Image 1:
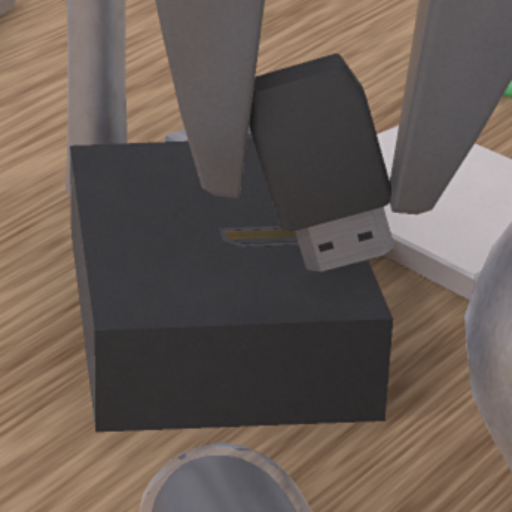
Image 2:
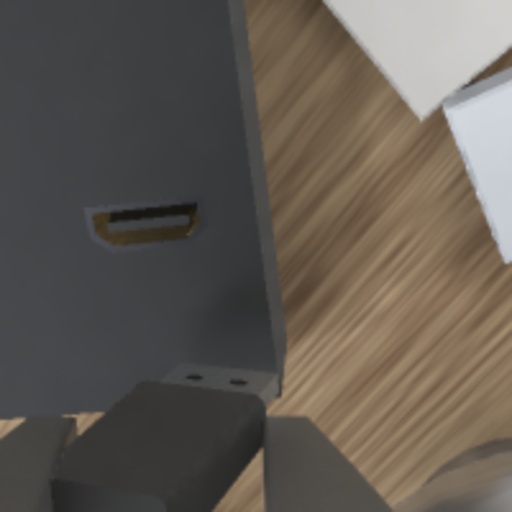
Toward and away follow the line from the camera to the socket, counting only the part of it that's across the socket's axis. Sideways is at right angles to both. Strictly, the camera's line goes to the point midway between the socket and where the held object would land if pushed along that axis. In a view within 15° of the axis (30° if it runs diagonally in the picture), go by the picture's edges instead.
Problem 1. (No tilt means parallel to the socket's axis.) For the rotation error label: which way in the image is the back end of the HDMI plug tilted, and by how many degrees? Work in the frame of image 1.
Left, 17°

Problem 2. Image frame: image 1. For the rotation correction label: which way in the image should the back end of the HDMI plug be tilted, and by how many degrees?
Right, 17°

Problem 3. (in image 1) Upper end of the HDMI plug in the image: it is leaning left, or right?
left

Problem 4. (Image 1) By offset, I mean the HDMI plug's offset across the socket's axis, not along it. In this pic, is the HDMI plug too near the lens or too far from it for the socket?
Too near

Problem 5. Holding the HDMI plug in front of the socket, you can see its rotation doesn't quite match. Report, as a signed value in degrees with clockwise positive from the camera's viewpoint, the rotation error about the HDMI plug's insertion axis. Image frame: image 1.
+4 degrees

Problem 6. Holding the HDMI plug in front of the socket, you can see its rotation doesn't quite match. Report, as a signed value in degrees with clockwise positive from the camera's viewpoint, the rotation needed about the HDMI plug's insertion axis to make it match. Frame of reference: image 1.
-4 degrees

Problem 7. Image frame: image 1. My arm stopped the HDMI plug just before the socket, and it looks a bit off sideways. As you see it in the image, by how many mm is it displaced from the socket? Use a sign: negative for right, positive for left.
-13 mm
